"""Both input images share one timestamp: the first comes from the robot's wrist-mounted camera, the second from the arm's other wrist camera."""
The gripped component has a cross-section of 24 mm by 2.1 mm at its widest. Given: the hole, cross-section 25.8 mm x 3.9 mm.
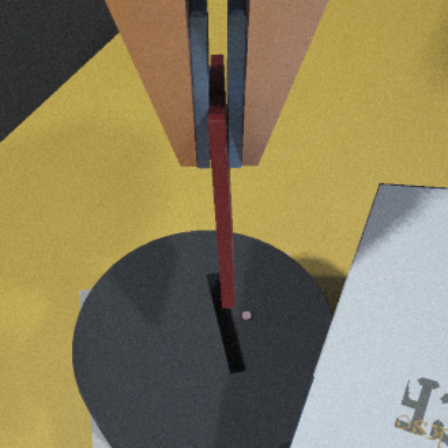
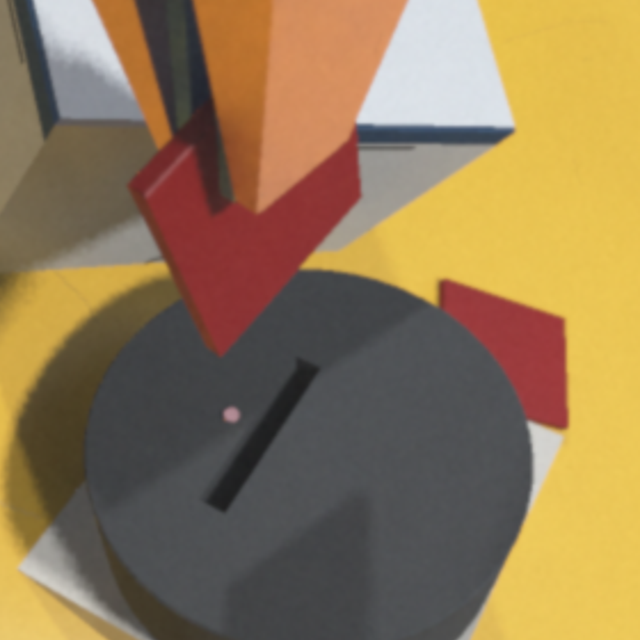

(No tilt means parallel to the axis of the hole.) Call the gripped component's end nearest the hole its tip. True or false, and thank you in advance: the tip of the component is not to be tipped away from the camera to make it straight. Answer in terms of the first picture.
False
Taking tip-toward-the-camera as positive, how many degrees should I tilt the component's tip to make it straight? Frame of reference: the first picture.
-16 degrees
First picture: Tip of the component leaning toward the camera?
Yes
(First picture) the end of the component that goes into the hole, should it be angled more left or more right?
left
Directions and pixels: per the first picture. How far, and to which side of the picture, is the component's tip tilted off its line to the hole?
3° to the right
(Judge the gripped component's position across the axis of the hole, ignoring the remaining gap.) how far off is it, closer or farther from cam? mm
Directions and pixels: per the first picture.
closer, 4 mm
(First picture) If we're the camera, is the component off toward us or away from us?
toward us
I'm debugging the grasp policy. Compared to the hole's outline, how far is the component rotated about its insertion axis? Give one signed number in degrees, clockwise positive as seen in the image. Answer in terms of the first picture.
12°
